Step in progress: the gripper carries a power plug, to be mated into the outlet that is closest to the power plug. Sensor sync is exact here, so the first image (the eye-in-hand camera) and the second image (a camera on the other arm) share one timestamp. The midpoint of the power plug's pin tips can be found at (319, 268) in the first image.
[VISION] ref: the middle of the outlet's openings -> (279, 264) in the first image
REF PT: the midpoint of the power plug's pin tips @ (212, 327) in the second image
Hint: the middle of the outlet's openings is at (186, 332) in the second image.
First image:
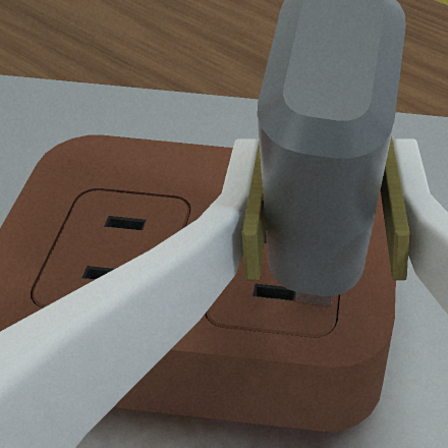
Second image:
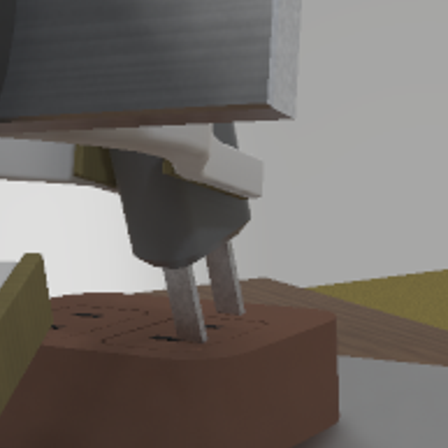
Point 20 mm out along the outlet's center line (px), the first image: (279, 192)
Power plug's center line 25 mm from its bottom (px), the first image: (323, 206)
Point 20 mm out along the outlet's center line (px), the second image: (181, 236)
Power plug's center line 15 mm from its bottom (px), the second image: (198, 259)
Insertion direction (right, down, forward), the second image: [0.02, 0.99, 0.16]
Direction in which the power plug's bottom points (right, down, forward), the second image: [0.11, 0.91, 0.40]
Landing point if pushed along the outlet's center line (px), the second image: (212, 336)
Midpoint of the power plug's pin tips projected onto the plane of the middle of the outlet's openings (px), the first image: (318, 275)

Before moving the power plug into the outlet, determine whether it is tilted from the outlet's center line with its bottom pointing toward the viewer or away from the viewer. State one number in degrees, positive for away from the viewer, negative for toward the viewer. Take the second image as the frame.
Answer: 12.8

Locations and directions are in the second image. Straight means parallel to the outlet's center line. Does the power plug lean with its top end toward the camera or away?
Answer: toward

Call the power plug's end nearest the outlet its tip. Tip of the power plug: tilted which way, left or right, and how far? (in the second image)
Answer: 8.1° to the right

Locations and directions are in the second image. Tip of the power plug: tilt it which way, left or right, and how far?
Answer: 8.1° to the left

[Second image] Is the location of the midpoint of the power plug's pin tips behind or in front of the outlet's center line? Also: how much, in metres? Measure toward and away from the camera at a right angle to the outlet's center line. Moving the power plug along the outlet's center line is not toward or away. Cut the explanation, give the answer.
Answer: 0.0058 m in front

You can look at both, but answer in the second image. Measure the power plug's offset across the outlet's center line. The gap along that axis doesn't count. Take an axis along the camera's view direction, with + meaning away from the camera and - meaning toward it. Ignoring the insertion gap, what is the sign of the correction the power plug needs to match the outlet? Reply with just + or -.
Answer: +

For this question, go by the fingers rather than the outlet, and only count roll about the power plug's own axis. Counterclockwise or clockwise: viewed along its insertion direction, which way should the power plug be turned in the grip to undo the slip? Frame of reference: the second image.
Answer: It should be turned counterclockwise in the grip.

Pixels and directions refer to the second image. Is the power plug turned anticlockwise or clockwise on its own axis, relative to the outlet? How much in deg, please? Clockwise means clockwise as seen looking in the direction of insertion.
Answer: 2.3° clockwise

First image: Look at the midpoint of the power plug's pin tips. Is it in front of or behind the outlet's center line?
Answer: In front
